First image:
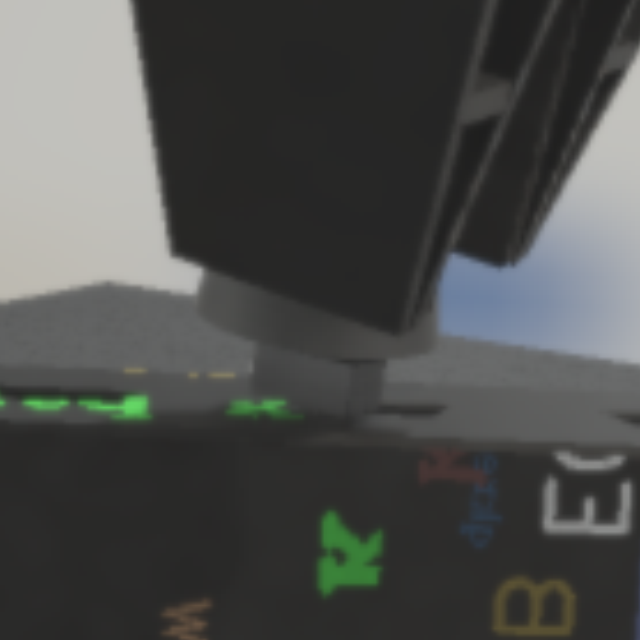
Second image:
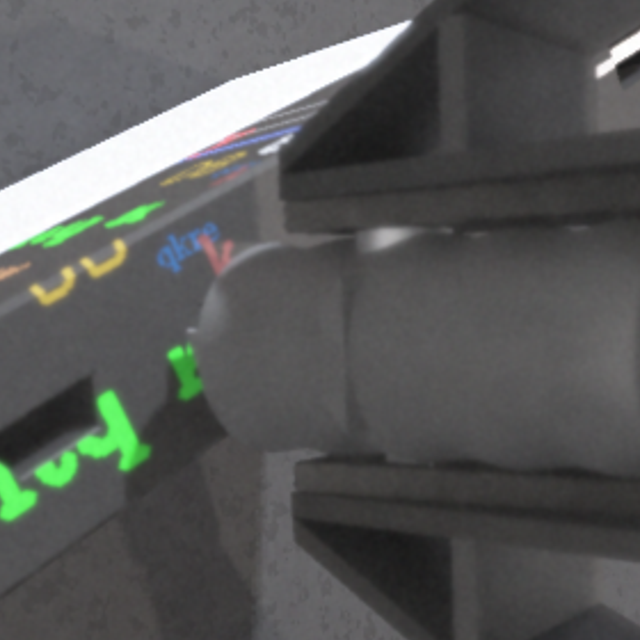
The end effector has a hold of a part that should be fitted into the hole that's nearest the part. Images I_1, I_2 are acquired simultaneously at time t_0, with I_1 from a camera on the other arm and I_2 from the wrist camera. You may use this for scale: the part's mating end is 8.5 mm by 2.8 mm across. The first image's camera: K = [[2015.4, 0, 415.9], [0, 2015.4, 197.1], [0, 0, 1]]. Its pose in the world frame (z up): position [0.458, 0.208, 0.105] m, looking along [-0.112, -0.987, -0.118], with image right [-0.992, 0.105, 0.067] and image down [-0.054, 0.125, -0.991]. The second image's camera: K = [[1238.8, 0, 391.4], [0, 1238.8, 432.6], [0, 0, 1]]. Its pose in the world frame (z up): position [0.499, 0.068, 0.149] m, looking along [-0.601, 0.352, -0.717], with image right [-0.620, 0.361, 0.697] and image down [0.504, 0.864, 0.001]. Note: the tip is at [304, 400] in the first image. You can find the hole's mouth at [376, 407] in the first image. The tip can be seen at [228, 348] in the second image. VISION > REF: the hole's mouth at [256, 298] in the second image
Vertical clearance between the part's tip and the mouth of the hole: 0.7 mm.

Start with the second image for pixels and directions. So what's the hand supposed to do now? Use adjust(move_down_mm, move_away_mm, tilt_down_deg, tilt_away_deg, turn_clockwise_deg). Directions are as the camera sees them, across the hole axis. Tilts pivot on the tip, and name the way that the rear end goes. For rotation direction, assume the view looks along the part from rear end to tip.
adjust(-3.4, 3.5, -3, -6, -25)
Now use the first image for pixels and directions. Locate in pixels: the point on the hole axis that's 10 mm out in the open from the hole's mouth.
[387, 246]
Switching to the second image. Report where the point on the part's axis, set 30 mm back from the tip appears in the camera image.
[602, 348]
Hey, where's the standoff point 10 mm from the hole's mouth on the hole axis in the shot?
[348, 286]
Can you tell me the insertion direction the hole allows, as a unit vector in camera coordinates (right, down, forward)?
[-0.70, 0.00, 0.72]
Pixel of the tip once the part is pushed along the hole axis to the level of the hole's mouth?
[222, 349]
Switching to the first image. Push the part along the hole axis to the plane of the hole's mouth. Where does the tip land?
[304, 411]
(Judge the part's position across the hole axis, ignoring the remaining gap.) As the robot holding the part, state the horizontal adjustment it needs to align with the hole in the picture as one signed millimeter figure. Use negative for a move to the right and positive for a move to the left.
-4.4 mm
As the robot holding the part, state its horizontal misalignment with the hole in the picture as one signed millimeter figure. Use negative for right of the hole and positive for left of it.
+4.4 mm
